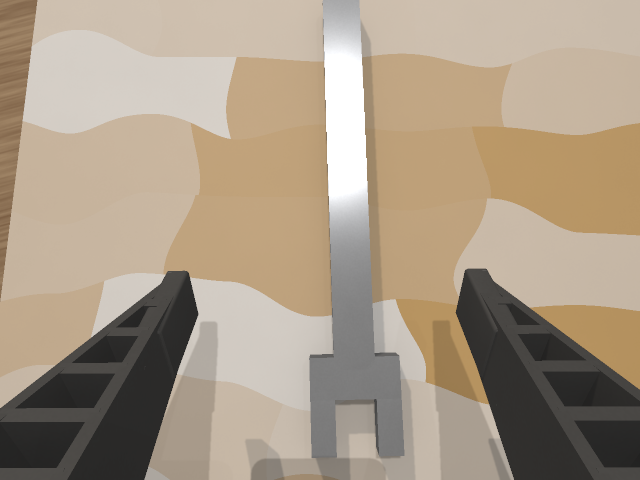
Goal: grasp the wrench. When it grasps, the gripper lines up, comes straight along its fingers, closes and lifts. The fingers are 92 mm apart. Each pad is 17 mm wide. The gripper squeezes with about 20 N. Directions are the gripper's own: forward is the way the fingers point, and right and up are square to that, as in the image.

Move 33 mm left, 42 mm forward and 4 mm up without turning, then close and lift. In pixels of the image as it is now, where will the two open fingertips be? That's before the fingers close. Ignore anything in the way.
(142, 223) and (357, 221)

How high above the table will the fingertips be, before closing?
10 mm

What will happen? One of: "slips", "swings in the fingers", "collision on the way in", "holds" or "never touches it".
collision on the way in

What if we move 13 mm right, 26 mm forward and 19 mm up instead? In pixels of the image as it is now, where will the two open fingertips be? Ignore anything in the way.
(238, 208) and (485, 206)

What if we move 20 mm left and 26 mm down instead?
(155, 346) and (396, 345)
